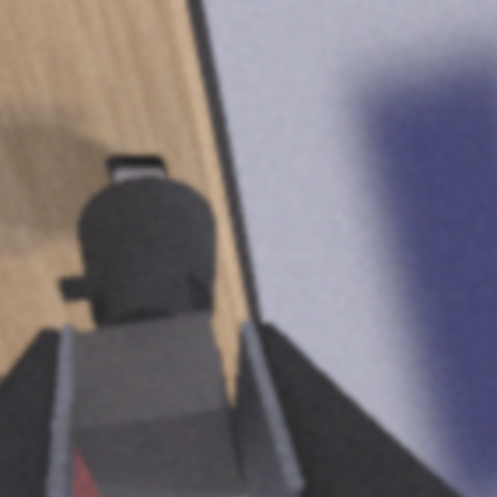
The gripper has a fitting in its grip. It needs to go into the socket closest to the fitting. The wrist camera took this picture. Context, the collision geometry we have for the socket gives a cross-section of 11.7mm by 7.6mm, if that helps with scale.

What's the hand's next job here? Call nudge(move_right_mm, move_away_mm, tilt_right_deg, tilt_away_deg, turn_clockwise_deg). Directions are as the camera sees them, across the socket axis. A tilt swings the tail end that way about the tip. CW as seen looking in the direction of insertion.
nudge(-0.4, 0.0, 0, 0, 0)
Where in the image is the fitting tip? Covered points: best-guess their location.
[144, 195]
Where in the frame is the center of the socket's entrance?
[141, 184]
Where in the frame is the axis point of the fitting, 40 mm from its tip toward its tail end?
[162, 452]
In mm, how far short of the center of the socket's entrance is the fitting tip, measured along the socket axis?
2 mm
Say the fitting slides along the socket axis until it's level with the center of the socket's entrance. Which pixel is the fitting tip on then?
[144, 184]
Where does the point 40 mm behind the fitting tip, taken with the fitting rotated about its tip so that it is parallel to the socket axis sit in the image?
[162, 452]
